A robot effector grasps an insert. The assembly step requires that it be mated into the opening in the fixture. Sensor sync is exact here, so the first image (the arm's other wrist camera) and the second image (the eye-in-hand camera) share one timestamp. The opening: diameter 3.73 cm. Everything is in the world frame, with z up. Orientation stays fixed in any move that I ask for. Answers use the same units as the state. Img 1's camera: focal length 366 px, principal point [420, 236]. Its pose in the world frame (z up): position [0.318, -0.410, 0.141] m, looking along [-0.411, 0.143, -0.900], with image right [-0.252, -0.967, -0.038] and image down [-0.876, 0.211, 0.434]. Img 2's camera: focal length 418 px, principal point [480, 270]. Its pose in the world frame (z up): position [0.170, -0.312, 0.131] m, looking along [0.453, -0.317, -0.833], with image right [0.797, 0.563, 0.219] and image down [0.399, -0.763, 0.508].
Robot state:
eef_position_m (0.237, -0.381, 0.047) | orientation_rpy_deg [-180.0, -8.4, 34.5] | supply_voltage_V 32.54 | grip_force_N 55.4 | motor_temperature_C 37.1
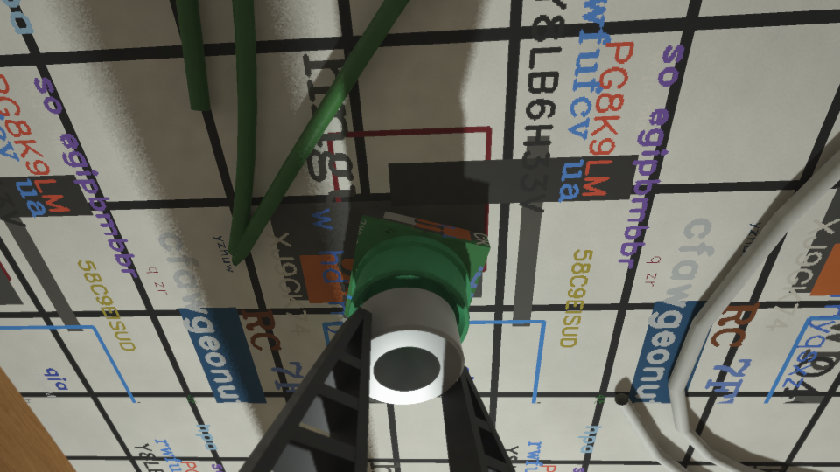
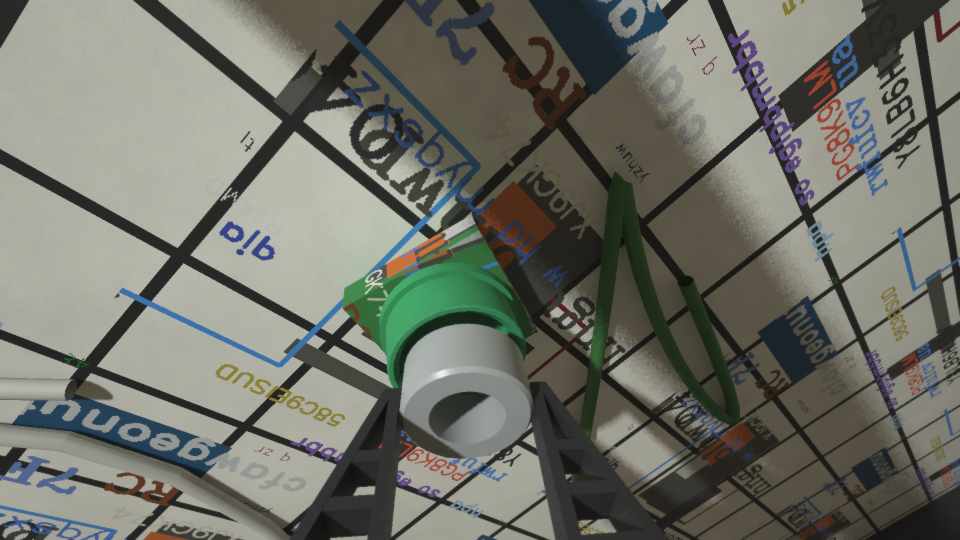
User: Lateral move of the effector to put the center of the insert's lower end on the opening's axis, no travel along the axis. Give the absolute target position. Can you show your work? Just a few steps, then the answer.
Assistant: Now at (0.237, -0.381, 0.047)
Move by (-0.001, -0.001, 0.000)
x: 0.237 - 0.001 = 0.236
y: -0.381 - 0.001 = -0.382
z: 0.047 + 0.000 = 0.047
So: (0.236, -0.382, 0.047)

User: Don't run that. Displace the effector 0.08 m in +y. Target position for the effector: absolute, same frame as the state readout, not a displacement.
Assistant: (0.237, -0.301, 0.047)
